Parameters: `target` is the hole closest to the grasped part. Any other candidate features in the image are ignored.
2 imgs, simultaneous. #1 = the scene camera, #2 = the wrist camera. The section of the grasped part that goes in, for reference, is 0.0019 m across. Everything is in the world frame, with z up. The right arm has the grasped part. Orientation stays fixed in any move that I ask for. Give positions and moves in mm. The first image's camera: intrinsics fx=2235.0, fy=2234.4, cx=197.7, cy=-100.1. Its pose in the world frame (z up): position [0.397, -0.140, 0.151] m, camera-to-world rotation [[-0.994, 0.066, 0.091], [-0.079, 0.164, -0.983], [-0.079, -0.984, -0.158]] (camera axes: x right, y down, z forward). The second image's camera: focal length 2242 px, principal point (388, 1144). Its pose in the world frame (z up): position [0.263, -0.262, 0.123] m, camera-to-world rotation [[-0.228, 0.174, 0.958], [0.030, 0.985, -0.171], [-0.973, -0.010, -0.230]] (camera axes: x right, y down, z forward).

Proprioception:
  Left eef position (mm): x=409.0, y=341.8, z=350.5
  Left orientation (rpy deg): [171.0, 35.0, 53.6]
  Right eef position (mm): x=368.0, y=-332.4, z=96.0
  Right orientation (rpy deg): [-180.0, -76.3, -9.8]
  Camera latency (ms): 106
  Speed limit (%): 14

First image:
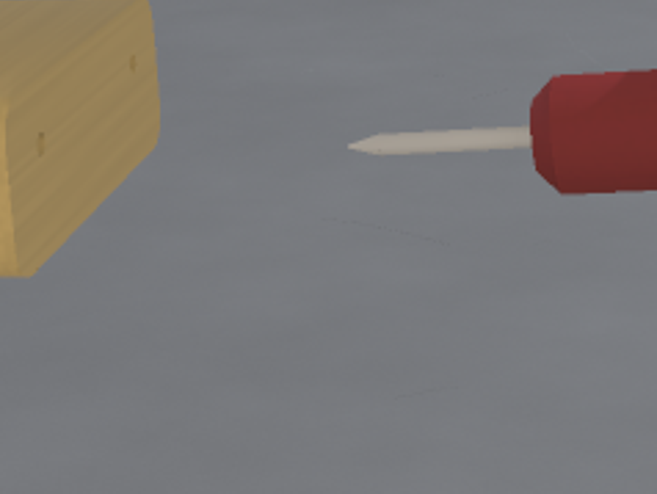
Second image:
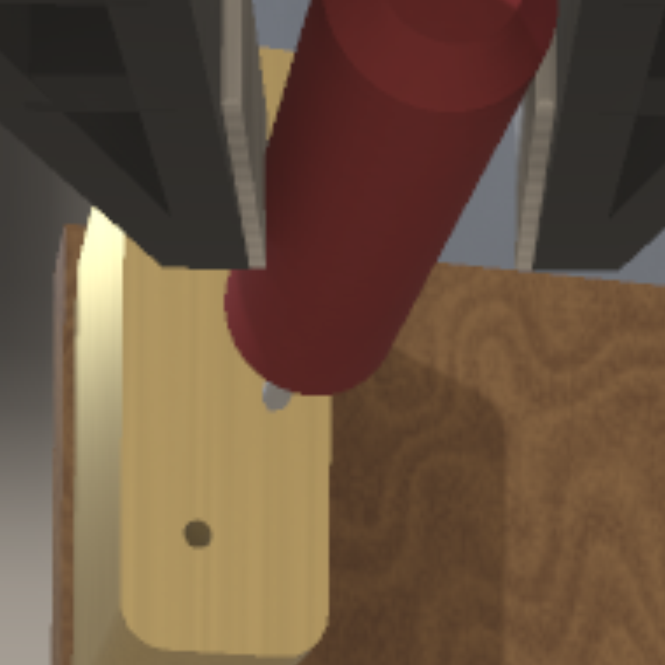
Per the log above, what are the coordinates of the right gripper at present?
x=368.0, y=-332.4, z=96.0
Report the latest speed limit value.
14%
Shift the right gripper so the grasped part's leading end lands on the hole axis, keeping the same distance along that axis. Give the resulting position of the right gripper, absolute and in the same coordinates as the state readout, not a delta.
x=368.1, y=-331.6, z=96.7
